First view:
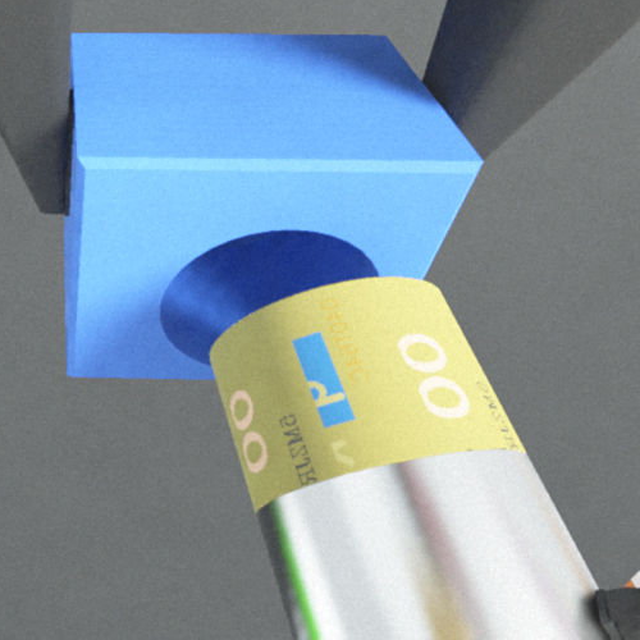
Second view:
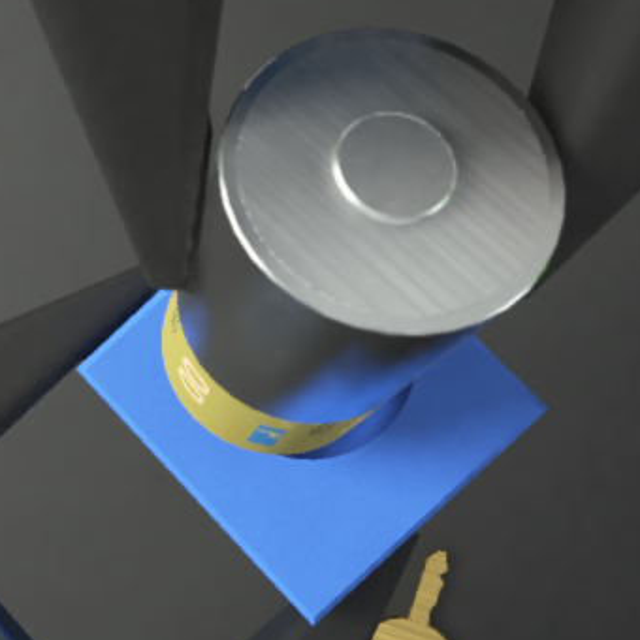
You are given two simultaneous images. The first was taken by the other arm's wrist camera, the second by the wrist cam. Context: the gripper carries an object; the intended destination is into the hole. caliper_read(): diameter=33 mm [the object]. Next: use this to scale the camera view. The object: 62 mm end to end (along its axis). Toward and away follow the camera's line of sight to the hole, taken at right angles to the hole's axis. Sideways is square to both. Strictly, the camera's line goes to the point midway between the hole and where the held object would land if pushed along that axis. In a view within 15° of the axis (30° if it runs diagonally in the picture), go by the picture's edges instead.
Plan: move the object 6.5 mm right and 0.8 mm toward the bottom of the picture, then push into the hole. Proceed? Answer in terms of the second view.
Not yet. Tilt the object's rear end 4° left and 16° toward the bottom of the picture, pivoting on its tip. Then make that move, and slide it straight in.
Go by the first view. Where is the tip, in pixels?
(321, 330)
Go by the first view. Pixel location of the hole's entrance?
(267, 307)
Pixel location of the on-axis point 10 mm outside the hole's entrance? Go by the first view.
(283, 359)
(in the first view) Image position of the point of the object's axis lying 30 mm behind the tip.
(414, 560)
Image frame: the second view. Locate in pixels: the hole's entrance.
(306, 351)
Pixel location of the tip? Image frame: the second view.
(270, 346)
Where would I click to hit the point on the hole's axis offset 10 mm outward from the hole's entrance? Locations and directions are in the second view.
(317, 351)
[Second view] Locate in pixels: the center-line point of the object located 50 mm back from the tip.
(360, 215)
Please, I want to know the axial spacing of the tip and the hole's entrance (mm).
7.9 mm
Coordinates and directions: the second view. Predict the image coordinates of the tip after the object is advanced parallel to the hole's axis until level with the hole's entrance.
(264, 346)
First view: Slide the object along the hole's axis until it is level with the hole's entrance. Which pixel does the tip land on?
(305, 289)
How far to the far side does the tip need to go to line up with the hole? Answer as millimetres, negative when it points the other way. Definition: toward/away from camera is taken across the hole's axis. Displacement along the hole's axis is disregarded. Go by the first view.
1.8
